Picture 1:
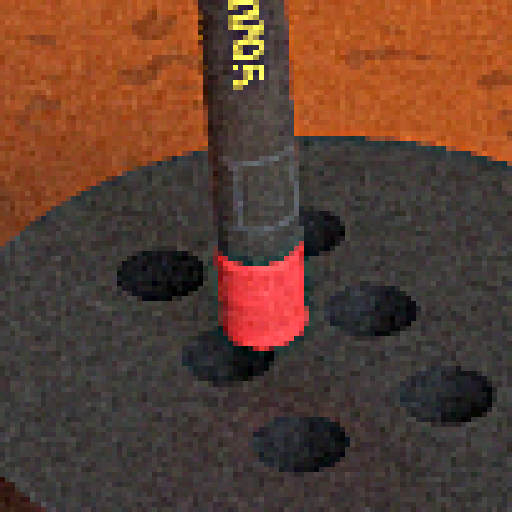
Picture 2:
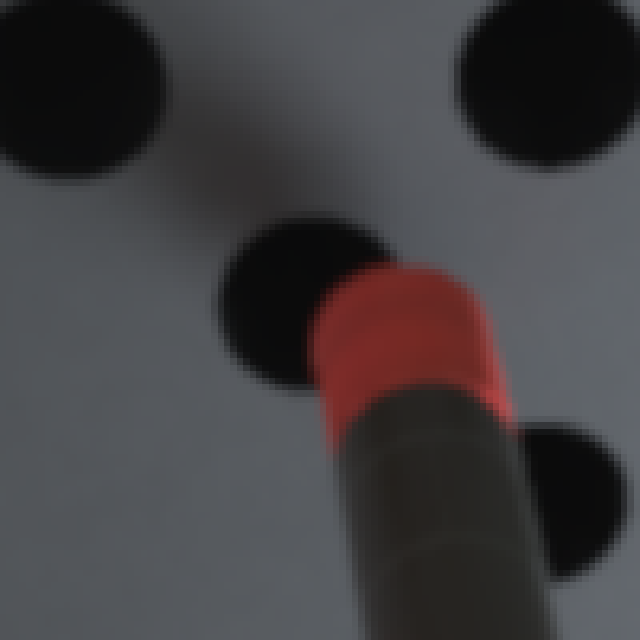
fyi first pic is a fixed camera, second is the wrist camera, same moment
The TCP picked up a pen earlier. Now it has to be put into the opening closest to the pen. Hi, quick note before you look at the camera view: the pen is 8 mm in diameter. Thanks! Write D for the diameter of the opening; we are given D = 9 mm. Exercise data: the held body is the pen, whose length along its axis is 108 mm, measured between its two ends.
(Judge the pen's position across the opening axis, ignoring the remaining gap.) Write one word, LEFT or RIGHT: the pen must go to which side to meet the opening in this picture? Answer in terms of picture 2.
LEFT
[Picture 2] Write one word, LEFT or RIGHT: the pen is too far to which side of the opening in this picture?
RIGHT
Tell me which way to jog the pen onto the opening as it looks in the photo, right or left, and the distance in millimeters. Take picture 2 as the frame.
Left, 3.6 millimeters
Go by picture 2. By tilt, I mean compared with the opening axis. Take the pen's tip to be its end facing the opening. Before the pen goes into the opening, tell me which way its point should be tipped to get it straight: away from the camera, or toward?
Away
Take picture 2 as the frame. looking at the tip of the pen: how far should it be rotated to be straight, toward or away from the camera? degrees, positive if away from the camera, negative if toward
+4°
